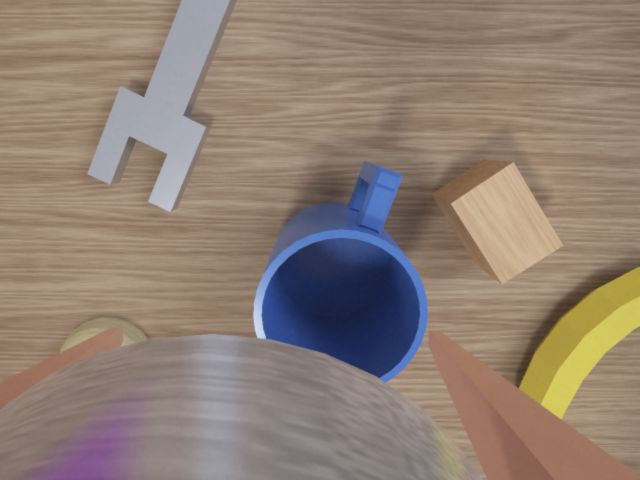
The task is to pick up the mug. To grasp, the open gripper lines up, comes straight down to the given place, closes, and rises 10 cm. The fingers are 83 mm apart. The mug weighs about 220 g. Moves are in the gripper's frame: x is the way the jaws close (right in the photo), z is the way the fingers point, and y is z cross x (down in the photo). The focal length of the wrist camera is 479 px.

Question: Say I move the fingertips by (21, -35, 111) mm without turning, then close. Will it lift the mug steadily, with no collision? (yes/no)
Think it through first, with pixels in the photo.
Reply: Open fingertips: (252, 175) and (423, 178)
Their height above the table: 56 mm
Way in: clear.
The fingers overlap it by 25 mm from their tips.
Width at the pads: 12 mm
Once gripped, the pads press on it head-on.
Weight: about 220 g
Center of mass: (339, 270), 53 mm horizontally from the middle of where it's gripped
The pads can hold that.
Answer: yes

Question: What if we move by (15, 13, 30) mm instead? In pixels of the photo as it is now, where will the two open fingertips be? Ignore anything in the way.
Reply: (205, 336) and (449, 338)

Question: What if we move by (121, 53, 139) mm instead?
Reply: (433, 327) and (575, 328)
